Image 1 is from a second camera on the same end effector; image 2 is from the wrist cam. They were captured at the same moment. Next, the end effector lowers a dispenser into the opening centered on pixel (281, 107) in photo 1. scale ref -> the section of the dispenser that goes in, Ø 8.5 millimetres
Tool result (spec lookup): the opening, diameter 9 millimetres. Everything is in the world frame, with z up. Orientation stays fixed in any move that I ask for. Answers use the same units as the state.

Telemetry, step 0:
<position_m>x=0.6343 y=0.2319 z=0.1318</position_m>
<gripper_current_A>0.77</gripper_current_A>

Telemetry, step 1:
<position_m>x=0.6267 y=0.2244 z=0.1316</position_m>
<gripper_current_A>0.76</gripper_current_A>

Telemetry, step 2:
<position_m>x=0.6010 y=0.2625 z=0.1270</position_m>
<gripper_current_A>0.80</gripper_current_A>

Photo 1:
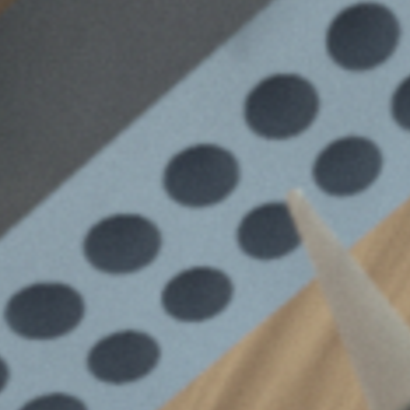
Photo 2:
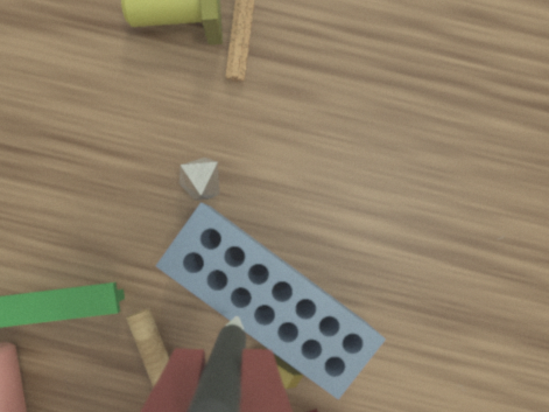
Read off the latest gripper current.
0.80 A

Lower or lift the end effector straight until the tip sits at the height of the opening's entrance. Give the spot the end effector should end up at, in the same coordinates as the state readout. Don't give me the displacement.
x=0.6010 y=0.2625 z=0.1077

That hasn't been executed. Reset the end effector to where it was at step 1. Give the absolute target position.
x=0.6267 y=0.2244 z=0.1316

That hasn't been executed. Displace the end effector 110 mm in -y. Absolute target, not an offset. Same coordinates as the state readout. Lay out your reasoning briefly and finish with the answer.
Now at x=0.6010 y=0.2625 z=0.1270
Move by x=0.0000 y=-0.1100 z=0.0000
x: 0.6010 + 0.0000 = 0.6010
y: 0.2625 - 0.1100 = 0.1525
z: 0.1270 + 0.0000 = 0.1270
Answer: x=0.6010 y=0.1525 z=0.1270
